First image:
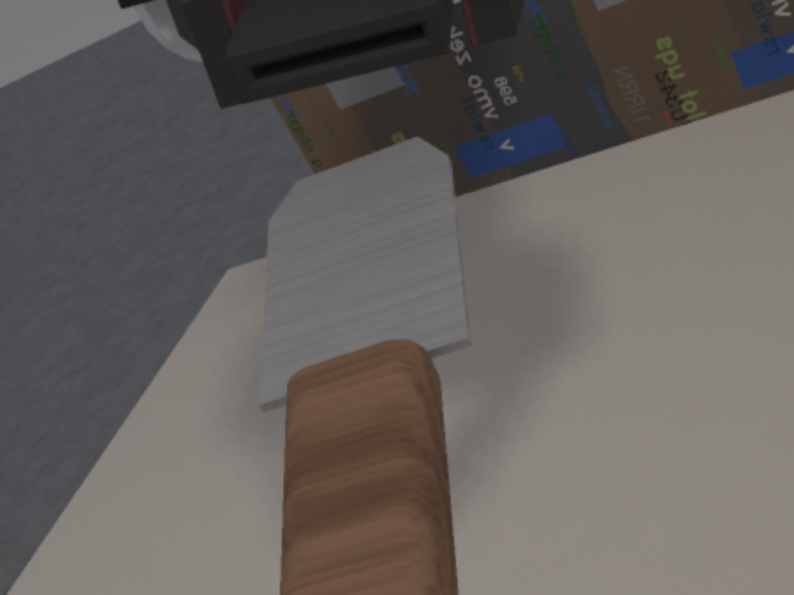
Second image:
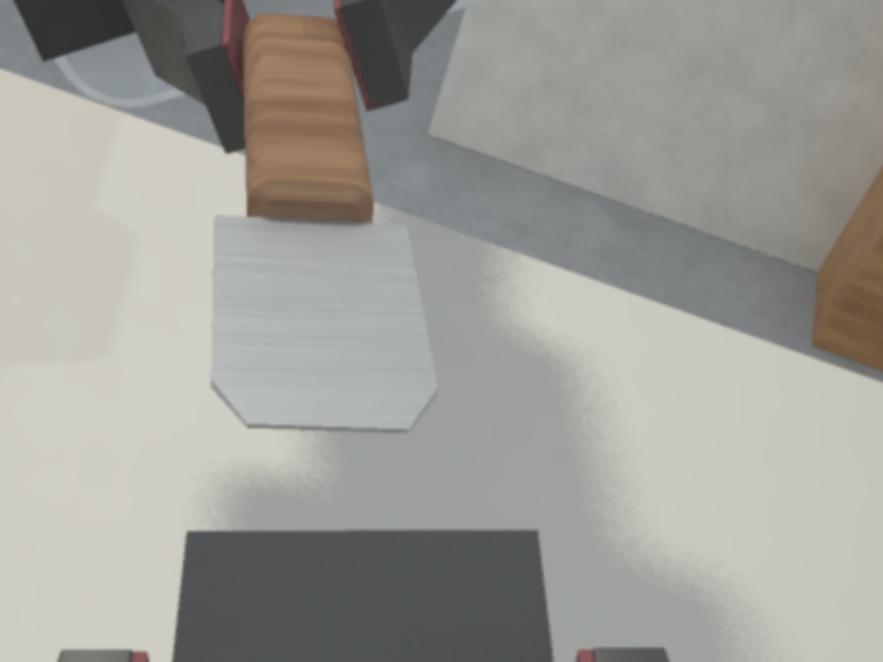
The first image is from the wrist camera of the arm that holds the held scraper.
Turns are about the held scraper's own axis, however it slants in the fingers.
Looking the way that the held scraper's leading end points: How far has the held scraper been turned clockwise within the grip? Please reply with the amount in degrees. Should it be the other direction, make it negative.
-22

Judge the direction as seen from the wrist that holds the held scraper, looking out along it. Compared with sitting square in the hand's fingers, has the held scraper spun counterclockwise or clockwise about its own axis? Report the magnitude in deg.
22° counterclockwise

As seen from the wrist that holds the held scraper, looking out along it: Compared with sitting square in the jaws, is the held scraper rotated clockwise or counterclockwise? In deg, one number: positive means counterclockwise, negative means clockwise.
+22
